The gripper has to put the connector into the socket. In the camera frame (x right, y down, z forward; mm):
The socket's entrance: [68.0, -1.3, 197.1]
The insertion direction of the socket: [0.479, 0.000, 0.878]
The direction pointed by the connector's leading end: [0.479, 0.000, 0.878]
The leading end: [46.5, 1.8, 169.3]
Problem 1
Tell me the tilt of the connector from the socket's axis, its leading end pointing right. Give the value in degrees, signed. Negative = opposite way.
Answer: 0
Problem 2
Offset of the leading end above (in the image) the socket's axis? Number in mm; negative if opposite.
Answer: -3.2
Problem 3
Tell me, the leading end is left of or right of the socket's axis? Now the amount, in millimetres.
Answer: 5.5 mm left
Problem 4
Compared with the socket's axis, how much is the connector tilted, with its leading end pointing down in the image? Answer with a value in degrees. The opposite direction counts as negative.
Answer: 0
